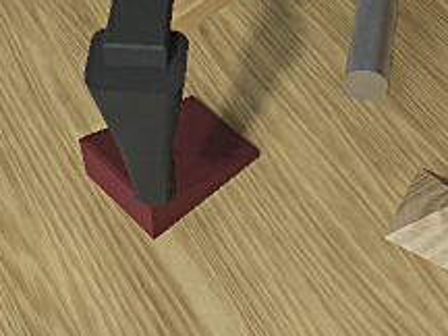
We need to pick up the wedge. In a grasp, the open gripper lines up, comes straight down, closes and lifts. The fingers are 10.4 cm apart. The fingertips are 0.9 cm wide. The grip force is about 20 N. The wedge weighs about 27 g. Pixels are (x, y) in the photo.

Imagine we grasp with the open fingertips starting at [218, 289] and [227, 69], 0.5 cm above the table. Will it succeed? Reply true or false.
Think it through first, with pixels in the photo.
Way in: clear.
The fingers overlap it by 0.7 cm from their tips.
They meet a corner or a slope.
That's too steep for friction to hold.
Answer: false
